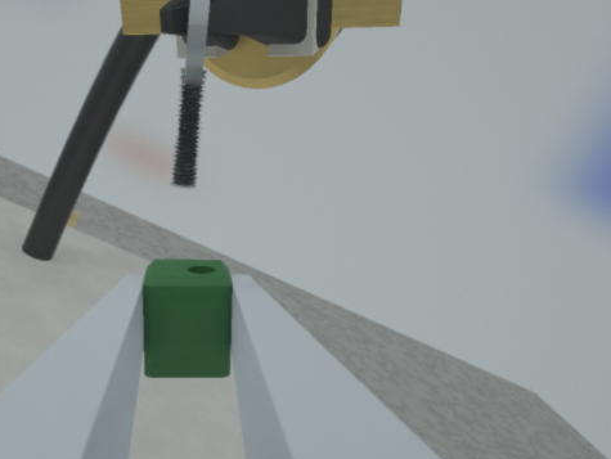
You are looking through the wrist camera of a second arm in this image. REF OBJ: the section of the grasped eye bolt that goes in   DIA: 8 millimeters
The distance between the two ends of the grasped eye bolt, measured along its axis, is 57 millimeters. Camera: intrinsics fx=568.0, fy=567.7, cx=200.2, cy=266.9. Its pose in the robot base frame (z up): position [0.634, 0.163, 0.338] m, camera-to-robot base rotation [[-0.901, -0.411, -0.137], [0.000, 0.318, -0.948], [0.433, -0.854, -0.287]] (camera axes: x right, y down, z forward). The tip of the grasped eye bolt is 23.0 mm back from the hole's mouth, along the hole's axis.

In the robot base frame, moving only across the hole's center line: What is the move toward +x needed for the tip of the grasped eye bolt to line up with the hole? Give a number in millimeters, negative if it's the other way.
-4.8

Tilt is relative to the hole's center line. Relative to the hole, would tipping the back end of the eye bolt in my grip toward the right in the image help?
No

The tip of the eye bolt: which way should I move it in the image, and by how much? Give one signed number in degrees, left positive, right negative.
-5°

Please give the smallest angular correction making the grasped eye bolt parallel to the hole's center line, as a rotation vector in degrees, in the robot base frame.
[0, 5, 1]

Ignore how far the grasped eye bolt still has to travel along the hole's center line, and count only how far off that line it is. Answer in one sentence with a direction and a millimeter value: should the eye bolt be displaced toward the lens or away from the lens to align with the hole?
It should be displaced 8.9 mm toward the lens.

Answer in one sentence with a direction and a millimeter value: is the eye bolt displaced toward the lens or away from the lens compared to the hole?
It is displaced 8.9 mm away from the lens.

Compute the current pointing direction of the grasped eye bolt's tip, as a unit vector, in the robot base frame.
[-0.34, 0.07, -0.94]

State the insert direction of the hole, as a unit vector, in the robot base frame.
[-0.42, 0.06, -0.90]

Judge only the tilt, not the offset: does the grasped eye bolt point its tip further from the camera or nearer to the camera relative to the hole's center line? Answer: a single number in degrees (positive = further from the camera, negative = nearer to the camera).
-1
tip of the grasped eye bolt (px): (183,186)
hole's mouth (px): (201,269)
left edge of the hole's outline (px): (186,269)
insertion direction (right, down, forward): [-0.01, 0.96, 0.26]
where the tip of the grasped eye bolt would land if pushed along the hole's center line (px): (183,261)
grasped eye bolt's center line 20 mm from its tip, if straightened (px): (183,116)
